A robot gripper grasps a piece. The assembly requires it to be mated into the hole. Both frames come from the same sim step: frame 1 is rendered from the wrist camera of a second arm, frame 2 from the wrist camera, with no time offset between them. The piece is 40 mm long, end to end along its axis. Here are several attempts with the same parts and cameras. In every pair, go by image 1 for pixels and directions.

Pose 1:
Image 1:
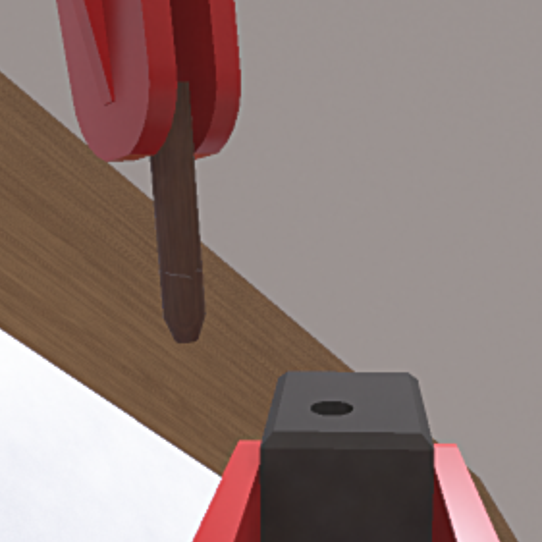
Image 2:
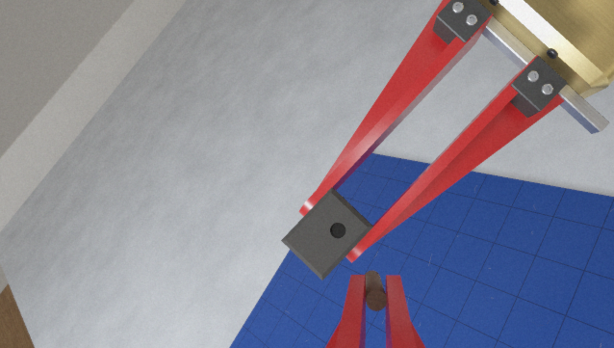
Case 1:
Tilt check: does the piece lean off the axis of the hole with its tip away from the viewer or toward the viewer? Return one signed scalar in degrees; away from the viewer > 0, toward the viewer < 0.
-1
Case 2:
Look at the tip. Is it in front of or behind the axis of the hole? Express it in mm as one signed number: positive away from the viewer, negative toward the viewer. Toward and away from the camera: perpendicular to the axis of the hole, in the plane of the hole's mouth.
5.9
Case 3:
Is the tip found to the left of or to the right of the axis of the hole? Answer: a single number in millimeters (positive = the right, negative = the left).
-22.7
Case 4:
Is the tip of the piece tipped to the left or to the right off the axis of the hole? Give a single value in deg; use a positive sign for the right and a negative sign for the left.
3
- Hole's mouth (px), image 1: [331, 408]

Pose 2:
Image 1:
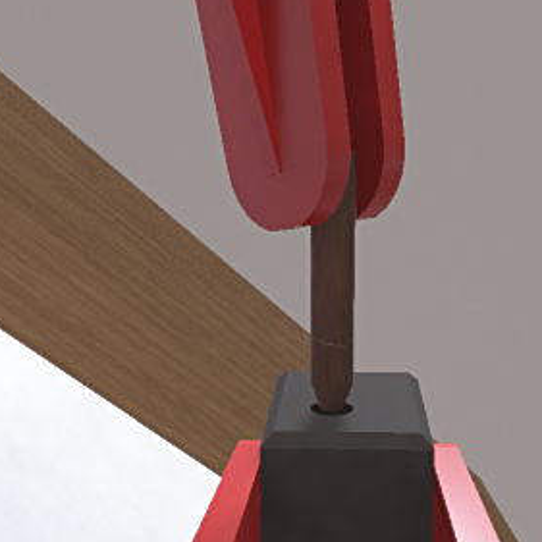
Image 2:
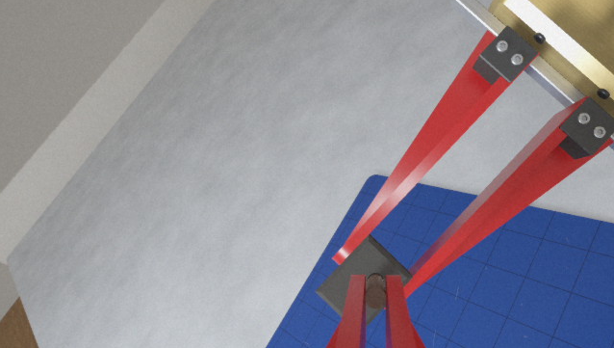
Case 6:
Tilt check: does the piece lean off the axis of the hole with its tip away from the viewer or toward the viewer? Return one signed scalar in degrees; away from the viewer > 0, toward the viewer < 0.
0
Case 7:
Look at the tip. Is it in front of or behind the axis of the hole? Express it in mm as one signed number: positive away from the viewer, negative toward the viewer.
0.0
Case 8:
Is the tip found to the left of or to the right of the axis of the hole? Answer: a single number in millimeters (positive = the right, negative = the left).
0.0
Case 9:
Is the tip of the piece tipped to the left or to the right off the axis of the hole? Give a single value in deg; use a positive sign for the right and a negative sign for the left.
0
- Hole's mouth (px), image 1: [331, 408]
